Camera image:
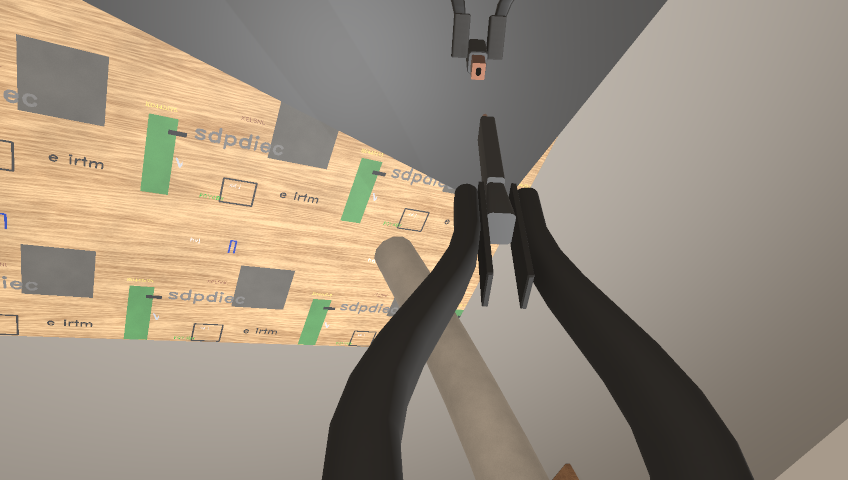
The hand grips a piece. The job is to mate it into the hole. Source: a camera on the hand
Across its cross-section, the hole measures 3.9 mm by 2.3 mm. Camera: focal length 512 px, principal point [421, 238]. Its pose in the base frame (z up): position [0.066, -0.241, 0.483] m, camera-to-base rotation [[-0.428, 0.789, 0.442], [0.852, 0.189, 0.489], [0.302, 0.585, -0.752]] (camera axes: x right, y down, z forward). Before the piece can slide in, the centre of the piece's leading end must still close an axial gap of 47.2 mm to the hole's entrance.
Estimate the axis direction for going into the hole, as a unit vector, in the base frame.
[-0.16, 0.30, -0.94]

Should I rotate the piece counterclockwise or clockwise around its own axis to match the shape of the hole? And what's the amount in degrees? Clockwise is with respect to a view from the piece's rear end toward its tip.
Unclear from this view: somewhere between 5° clockwise and 25° counterclockwise. A closer look or another angle would help.

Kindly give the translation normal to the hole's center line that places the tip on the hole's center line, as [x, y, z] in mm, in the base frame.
[0.0, 0.0, 0.0]

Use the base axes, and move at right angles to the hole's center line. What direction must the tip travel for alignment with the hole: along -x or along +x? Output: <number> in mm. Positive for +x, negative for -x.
0.0

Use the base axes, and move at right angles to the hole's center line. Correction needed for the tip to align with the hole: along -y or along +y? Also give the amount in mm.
0.0 mm

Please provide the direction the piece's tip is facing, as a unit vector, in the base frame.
[-0.16, 0.30, -0.94]

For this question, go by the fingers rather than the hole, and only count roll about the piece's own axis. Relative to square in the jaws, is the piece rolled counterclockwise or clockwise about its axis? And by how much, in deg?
Hard to tell from this view: probably between 10° clockwise and 20° counterclockwise. I'd look again from closer, or from another side.

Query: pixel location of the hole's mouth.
[478, 71]

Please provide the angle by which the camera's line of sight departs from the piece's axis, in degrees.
25

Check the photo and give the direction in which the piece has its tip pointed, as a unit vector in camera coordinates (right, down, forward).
[0.04, -0.62, 0.78]

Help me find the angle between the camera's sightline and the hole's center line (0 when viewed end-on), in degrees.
21

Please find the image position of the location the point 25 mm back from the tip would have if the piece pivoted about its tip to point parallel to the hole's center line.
[488, 150]

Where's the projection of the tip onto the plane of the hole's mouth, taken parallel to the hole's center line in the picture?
[478, 71]
